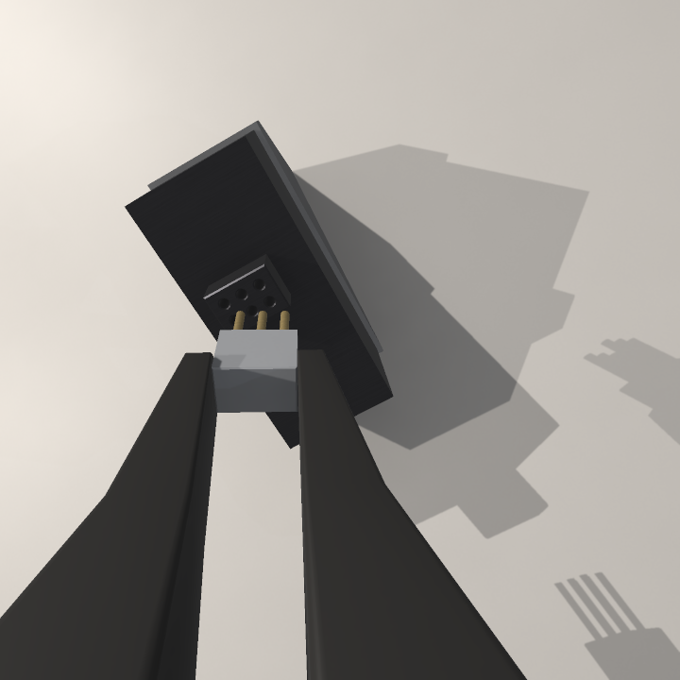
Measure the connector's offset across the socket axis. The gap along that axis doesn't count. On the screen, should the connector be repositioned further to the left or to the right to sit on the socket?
It should be repositioned further to the left.

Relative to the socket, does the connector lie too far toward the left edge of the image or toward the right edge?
It lies too far toward the right edge.

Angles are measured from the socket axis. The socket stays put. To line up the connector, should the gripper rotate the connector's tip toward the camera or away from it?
Rotate the tip 11° away from the camera.

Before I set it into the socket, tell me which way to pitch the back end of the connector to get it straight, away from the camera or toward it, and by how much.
Toward the camera by 11°

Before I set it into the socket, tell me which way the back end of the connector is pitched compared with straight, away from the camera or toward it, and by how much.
Away from the camera by 11°

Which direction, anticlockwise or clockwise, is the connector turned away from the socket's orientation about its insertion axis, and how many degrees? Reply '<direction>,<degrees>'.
clockwise,29

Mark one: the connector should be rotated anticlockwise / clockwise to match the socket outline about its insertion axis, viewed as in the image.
anticlockwise

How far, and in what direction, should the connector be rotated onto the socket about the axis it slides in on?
29 degrees counterclockwise
